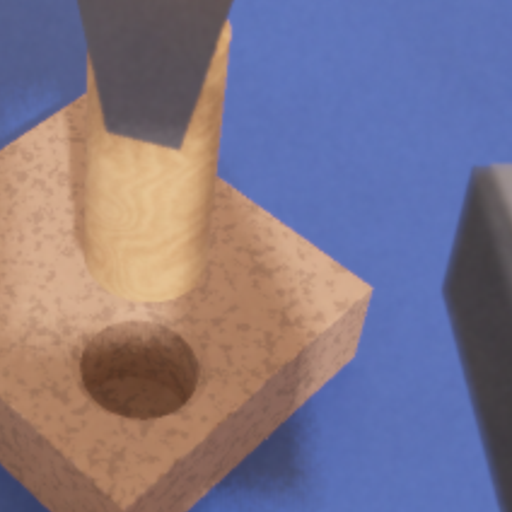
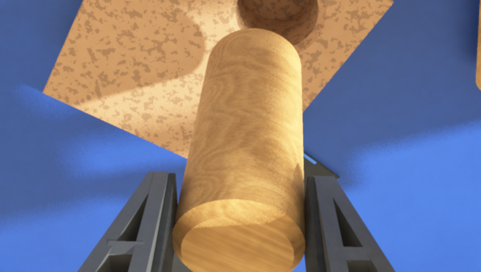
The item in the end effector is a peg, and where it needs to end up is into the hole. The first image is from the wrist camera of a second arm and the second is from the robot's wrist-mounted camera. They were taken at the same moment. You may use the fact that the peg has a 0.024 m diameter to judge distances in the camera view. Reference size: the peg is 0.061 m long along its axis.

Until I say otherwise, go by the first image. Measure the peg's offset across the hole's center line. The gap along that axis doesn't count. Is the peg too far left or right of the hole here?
left
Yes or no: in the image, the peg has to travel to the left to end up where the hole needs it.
No
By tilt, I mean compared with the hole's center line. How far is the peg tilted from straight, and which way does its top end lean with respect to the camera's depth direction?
2 degrees, top end away from the camera
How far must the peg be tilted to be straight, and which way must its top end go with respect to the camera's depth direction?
2 degrees, top end toward the camera
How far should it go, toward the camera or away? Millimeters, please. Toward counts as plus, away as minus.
+6.1 mm
